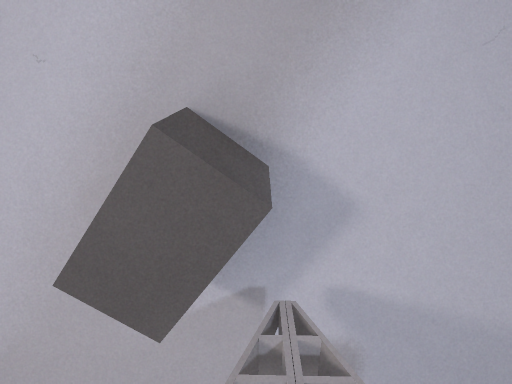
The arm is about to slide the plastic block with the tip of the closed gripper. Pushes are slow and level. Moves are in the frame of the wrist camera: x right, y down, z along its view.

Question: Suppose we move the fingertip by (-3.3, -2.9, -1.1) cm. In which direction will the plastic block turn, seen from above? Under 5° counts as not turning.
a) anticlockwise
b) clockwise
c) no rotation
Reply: c

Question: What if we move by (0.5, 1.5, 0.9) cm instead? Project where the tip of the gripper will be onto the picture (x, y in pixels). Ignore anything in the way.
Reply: (294, 340)

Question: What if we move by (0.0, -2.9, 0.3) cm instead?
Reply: (283, 231)

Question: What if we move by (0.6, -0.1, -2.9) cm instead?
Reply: (314, 350)

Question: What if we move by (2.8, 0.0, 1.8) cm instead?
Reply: (346, 296)

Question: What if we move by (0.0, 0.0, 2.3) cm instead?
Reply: (279, 293)
